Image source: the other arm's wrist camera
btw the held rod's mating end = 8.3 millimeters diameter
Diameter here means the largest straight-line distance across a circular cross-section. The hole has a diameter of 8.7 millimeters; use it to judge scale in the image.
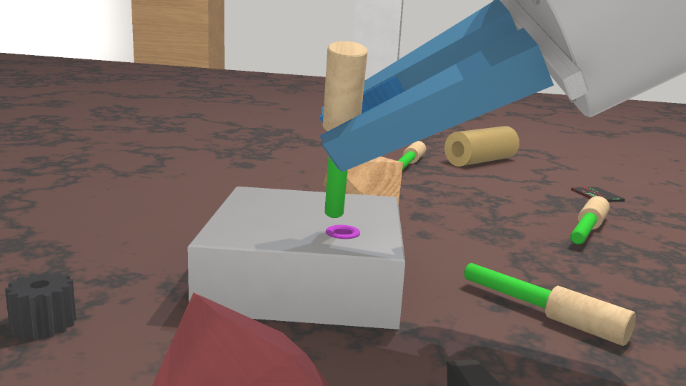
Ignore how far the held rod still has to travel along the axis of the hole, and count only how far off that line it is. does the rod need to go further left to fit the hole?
no

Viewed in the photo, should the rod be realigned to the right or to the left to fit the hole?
Right

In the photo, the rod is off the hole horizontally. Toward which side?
The left side

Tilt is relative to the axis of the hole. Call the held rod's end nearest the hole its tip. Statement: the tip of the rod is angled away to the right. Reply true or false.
false

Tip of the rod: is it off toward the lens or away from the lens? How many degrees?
Away from the lens, 18°
